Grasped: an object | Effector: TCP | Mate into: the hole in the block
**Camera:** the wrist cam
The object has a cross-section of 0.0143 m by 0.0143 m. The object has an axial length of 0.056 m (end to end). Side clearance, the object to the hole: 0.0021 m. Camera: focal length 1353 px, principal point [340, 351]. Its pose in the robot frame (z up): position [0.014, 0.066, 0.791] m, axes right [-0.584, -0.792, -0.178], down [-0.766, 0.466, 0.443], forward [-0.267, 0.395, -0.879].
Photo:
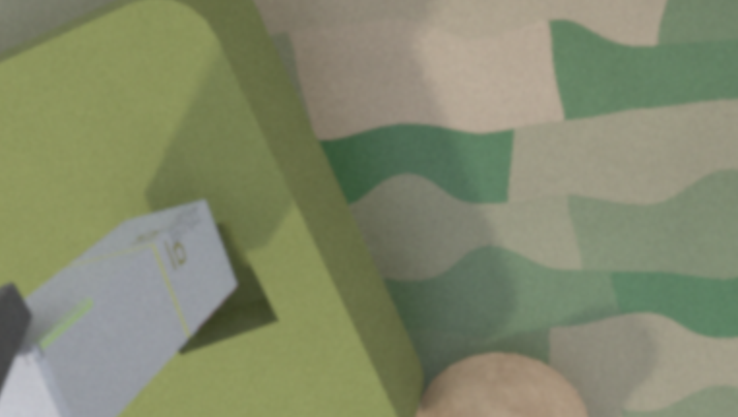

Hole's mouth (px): [203, 289]

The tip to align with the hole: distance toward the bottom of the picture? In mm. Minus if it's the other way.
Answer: 8.0

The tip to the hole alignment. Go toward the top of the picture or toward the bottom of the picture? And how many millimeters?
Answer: Down, 8.0 mm
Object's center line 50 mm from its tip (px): [32, 389]
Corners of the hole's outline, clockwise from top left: [128, 257], [228, 219], [279, 321], [180, 355]
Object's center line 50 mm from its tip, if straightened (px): [68, 405]
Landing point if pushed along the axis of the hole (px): [189, 242]
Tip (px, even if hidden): [182, 251]
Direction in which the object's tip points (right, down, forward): [0.27, -0.40, 0.88]

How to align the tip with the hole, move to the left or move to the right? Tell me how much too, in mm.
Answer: Right, 1.9 mm
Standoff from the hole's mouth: 3.8 mm

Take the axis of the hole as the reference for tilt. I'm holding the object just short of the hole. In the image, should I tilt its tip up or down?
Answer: Up

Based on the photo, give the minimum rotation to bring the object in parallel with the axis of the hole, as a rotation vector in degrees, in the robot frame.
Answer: [3, -5, 0]

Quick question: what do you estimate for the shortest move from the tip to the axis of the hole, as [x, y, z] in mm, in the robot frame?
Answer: [-7.6, 3.2, 0.0]

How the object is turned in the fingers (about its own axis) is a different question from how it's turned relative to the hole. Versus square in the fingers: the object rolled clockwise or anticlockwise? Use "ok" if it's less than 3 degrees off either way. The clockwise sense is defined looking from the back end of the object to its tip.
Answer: Clockwise

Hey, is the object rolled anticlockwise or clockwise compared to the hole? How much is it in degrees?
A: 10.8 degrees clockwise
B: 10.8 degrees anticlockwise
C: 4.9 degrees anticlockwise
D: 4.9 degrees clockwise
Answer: D

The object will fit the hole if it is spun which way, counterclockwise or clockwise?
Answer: counterclockwise
